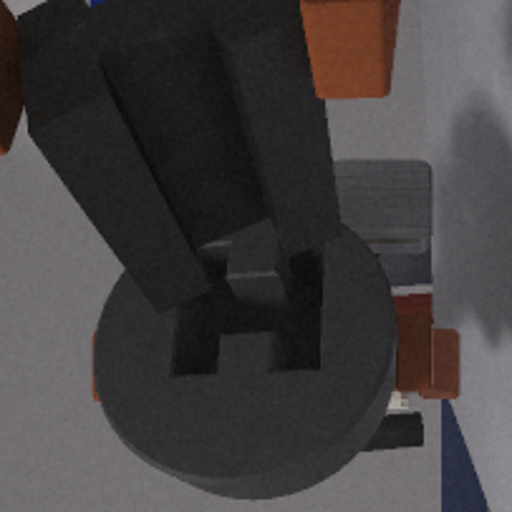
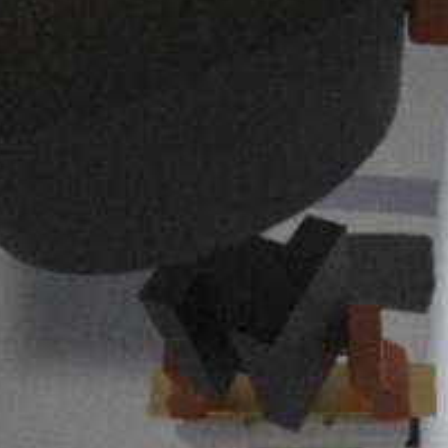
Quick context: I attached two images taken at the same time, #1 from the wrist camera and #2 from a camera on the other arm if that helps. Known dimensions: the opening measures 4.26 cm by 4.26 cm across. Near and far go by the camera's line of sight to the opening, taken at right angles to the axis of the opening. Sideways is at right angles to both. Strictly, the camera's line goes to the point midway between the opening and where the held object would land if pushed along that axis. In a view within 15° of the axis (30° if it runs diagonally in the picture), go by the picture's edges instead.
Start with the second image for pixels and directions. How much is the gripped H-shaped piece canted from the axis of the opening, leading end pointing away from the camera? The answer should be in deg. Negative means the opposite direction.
4
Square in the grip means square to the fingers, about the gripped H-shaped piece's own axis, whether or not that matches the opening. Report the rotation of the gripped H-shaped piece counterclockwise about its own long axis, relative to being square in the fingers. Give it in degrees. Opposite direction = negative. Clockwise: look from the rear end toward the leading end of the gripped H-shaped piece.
24
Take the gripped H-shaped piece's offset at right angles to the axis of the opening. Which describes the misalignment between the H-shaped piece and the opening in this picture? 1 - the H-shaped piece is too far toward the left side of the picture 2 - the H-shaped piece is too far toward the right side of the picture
2
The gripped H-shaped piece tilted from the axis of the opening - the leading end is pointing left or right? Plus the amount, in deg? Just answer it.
Right, 1 degree
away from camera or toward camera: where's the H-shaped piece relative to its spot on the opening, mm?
toward camera, 3.7 mm
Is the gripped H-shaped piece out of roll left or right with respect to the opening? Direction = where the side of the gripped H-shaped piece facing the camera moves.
Left
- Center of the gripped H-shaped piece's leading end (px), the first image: (221, 207)
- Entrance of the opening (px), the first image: (248, 302)
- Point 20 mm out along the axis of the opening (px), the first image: (232, 270)
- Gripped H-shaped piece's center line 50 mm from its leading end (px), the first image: (153, 36)
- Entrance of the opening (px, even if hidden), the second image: (185, 121)
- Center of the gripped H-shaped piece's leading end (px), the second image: (241, 257)
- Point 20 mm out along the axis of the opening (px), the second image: (206, 185)
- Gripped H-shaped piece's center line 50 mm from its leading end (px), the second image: (269, 351)
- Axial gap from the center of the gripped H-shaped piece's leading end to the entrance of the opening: 45.9 mm
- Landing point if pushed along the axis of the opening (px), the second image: (201, 127)
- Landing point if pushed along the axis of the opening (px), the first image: (262, 294)
